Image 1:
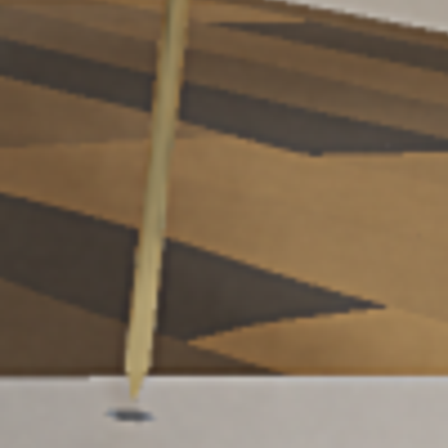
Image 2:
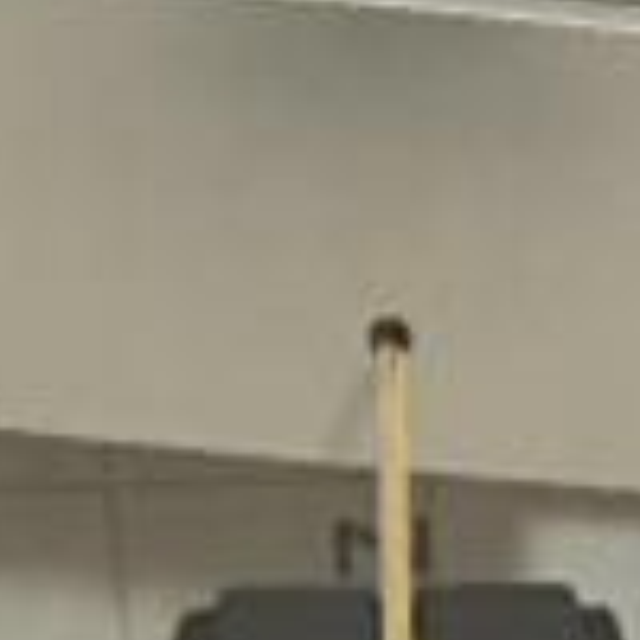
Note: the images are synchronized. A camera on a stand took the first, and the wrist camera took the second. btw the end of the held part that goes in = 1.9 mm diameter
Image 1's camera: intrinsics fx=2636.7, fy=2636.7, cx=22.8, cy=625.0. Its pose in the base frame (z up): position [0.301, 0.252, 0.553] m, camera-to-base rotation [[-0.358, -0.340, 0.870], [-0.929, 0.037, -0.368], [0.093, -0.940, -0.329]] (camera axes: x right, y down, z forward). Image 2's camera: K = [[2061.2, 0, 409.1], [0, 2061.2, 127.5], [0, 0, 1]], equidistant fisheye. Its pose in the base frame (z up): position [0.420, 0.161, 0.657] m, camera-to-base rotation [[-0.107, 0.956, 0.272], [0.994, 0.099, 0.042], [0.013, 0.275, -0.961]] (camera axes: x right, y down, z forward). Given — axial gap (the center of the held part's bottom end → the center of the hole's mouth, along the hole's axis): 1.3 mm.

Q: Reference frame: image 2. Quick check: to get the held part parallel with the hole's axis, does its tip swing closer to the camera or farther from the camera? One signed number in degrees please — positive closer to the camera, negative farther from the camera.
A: 0
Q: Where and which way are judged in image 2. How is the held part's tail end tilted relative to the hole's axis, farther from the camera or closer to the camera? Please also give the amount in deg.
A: 0 deg
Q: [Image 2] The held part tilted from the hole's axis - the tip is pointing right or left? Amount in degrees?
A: 0 deg
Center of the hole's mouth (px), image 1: (130, 415)
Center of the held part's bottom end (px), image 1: (133, 400)
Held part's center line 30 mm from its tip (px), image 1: (176, 5)
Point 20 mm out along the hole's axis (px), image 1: (159, 158)
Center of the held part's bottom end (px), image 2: (389, 342)
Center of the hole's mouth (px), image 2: (389, 338)
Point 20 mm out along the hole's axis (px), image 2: (391, 442)
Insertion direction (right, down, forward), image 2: [-0.01, -0.27, 0.96]
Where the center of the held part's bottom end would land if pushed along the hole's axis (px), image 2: (389, 337)
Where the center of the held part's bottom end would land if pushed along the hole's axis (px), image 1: (131, 416)
